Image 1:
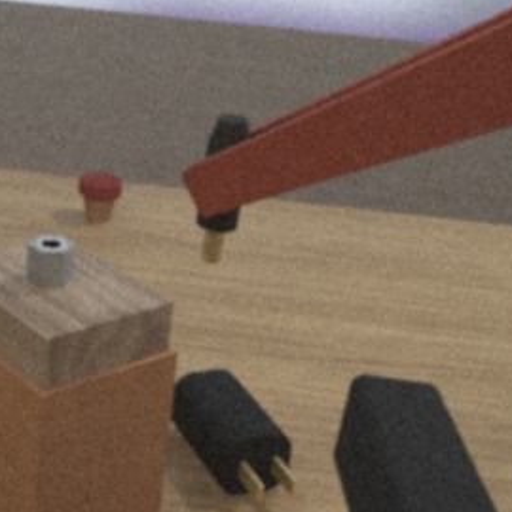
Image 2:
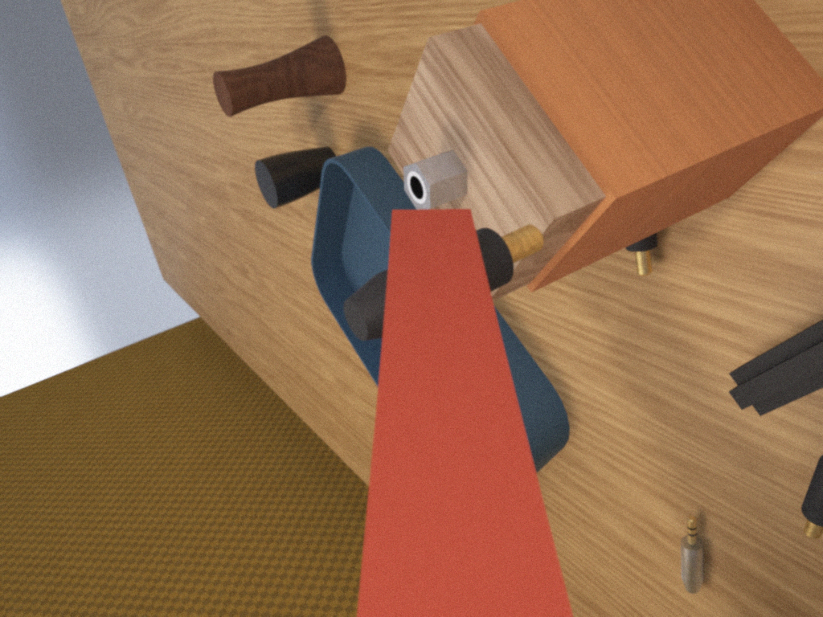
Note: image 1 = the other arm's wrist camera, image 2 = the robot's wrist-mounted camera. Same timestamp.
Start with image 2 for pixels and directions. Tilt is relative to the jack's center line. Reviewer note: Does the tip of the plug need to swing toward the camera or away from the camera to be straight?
The tip needs to swing 2° toward the camera.

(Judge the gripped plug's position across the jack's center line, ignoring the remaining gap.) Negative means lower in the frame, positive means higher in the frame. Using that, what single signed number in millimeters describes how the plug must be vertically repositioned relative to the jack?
+19.1 mm

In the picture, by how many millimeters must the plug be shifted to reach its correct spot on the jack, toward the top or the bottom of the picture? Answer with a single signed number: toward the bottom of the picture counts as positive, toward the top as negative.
-19.1 mm

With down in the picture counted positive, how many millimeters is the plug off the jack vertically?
19.1 mm

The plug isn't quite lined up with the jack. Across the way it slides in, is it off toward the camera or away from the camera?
toward

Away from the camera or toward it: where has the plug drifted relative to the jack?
Toward it

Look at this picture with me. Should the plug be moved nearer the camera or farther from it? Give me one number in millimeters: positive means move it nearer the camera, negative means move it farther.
-40.2 mm
